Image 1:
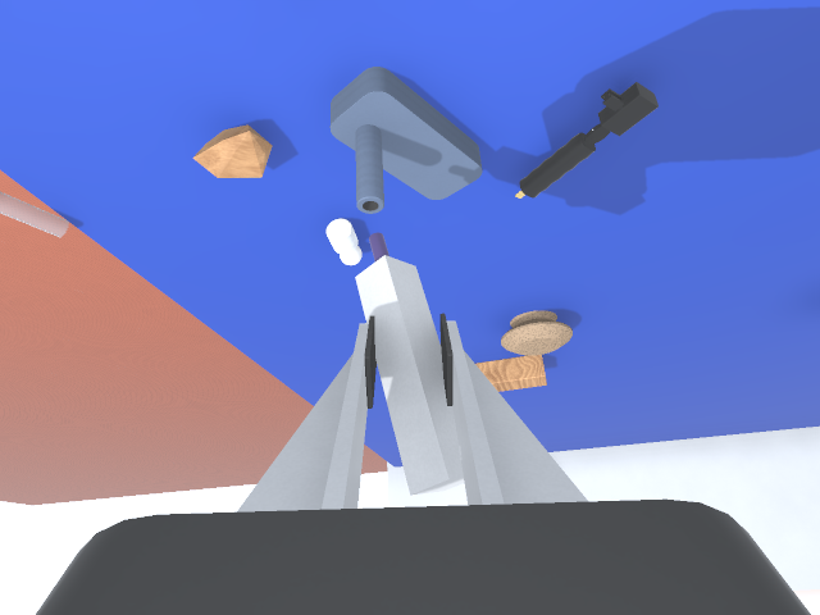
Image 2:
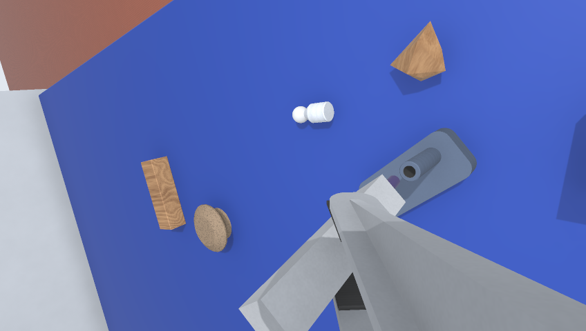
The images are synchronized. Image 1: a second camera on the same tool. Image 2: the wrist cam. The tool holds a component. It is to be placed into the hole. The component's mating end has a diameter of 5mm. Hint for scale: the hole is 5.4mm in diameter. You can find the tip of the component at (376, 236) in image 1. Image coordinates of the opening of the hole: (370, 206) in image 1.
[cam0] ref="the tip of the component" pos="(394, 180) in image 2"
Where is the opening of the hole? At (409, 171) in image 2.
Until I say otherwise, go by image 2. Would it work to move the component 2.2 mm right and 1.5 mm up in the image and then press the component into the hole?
No. Swing the component's back end 12 degrees up in the image, pivoting on its tip. Then make that move, and push it straight in.
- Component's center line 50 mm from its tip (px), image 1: (414, 374)
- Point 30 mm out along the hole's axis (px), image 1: (372, 283)
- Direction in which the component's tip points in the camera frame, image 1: [-0.26, -0.87, 0.43]
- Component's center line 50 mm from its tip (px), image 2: (332, 249)
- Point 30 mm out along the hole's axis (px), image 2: (381, 191)
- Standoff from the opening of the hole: 11.1 mm
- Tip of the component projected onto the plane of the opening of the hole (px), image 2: (404, 173)
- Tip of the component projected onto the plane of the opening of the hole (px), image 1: (375, 209)
